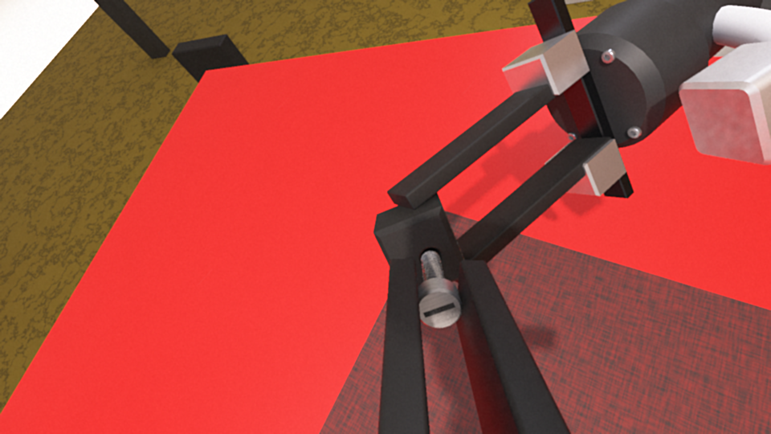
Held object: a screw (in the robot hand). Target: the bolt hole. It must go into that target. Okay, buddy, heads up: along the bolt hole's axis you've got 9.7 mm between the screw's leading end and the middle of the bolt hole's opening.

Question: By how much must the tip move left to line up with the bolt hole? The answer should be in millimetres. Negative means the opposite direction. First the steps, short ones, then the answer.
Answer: Tip at (430, 259), bolt hole at (431, 257)
Gap along the axis ≈ 9.7 mm
Pushed straight in, it lands at (428, 246)
Its miss has a component of 1.2 px left
Scale that way ≈ 2.95 px/mm
Offset = 1.2 / 2.95 = 0.4 mm
So: -0.4
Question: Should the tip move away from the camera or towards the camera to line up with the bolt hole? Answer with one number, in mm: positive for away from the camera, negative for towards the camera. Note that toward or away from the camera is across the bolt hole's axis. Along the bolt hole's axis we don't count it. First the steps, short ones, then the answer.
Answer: Tip at (430, 259), bolt hole at (431, 257)
Gap along the axis ≈ 9.7 mm
Pushed straight in, it lands at (428, 246)
Its miss has a component of 11.9 px towards the camera
Scale that way ≈ 2.66 px/mm
Offset = 11.9 / 2.66 = 4.5 mm
So: +4.5
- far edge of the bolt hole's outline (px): (433, 267)
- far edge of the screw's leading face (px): (431, 267)
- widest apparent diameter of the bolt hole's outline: 21 px
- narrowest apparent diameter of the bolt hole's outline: 19 px
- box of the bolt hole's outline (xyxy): [421, 248, 442, 267]
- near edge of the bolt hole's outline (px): (429, 248)
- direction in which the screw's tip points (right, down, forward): [0.05, -0.34, 0.94]
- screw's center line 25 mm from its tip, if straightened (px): (438, 304)
